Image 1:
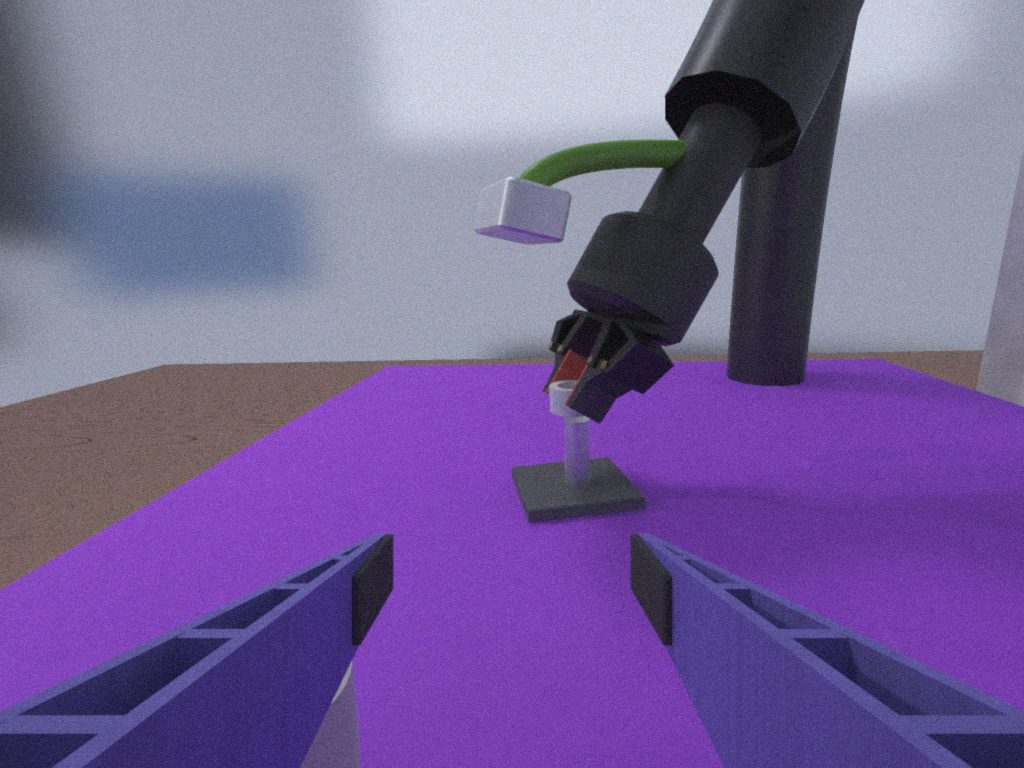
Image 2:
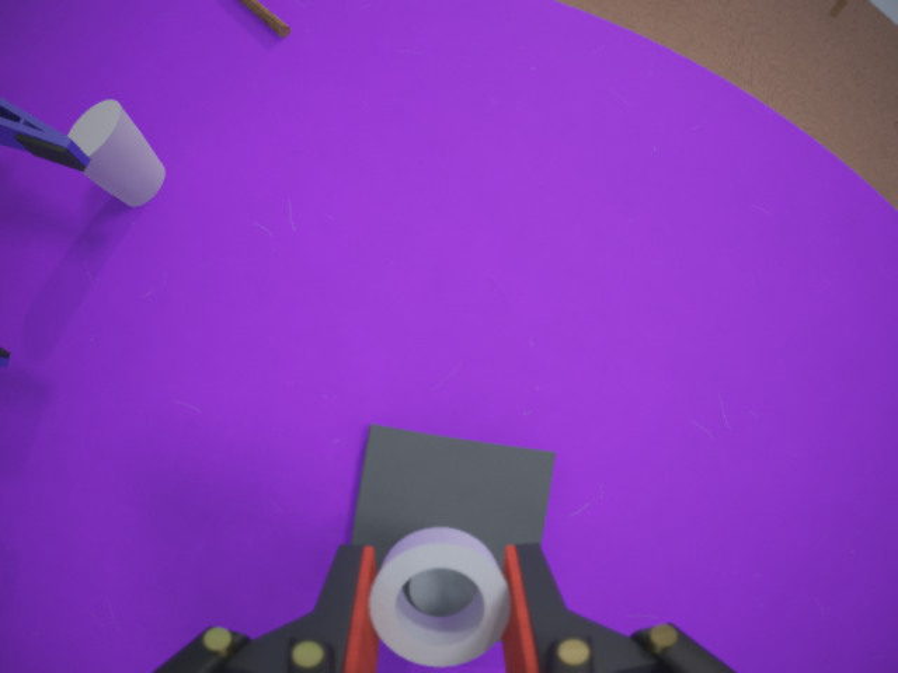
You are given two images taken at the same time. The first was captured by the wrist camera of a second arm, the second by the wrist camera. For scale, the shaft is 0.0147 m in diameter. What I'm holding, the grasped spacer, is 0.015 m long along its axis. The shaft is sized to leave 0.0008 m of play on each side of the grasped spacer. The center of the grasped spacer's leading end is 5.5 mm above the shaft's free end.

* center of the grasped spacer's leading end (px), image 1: [572, 410]
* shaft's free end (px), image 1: [576, 418]
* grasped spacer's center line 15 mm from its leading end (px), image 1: [571, 385]
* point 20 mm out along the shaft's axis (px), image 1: [576, 385]
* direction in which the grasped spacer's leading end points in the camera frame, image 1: [0.04, 0.97, 0.24]
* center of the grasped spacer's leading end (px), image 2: [439, 583]
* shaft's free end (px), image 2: [442, 589]
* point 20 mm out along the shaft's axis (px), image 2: [442, 622]
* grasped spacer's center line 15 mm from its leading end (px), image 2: [440, 608]
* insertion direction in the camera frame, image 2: [-0.02, 0.23, 0.97]
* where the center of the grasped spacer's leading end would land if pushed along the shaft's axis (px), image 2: [439, 575]
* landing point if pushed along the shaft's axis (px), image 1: [572, 419]
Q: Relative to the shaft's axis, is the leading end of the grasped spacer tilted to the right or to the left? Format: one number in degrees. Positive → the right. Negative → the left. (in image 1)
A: 0
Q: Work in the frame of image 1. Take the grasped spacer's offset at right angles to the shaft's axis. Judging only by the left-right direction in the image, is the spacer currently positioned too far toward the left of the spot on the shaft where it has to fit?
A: Yes
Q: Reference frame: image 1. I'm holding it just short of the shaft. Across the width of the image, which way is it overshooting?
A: To the left.
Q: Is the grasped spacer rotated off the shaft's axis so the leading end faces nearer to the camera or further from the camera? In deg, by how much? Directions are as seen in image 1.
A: 0 degrees
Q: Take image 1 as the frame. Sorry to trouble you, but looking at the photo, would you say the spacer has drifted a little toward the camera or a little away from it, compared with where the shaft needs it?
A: toward
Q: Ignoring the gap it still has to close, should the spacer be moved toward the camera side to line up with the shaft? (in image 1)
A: No
